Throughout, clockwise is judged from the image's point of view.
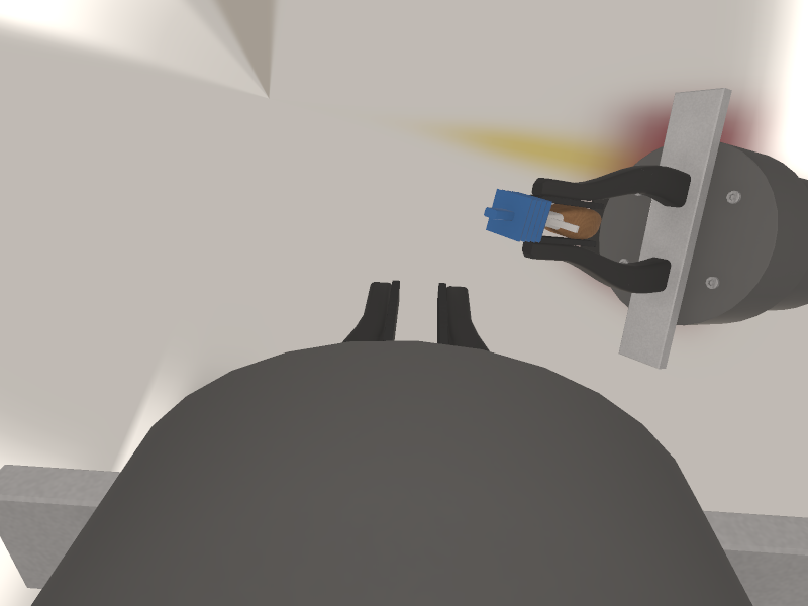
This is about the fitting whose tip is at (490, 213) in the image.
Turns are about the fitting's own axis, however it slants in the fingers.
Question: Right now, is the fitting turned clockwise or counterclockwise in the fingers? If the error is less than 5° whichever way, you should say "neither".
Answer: clockwise
